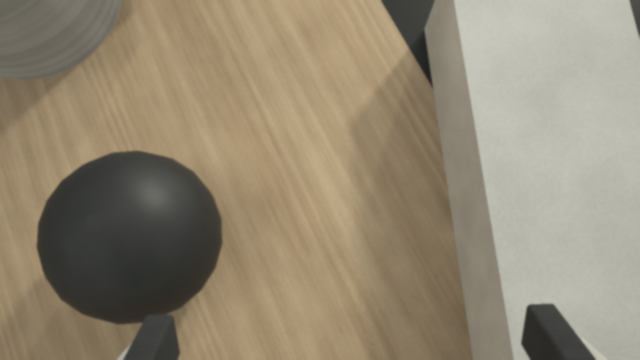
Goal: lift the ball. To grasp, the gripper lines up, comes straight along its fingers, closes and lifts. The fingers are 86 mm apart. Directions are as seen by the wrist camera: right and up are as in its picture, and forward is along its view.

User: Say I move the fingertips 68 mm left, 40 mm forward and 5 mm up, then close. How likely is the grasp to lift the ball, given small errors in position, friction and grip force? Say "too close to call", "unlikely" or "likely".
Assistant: likely

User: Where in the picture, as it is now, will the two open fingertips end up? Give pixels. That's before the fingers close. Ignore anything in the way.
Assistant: [10, 279] and [265, 272]

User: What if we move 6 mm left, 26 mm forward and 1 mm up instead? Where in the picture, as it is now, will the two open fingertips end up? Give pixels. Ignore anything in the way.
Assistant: [184, 301] and [465, 292]

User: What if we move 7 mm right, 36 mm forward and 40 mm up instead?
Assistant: [233, 175] and [496, 167]

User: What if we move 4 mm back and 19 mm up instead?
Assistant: [172, 261] and [529, 250]
